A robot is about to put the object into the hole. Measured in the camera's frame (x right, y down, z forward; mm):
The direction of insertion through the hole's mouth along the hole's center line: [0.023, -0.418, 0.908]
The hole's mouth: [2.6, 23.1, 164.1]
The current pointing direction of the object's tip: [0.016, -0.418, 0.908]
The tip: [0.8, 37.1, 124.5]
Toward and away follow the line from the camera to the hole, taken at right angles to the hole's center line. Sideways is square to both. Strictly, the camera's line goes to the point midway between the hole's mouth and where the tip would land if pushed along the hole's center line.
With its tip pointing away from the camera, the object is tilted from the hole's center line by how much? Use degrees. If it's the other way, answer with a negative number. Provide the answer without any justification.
0
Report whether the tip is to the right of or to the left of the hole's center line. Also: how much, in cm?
0.09 cm left
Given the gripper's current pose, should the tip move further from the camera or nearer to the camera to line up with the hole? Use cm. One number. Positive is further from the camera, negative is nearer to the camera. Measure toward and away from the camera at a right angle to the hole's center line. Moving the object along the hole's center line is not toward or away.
0.39
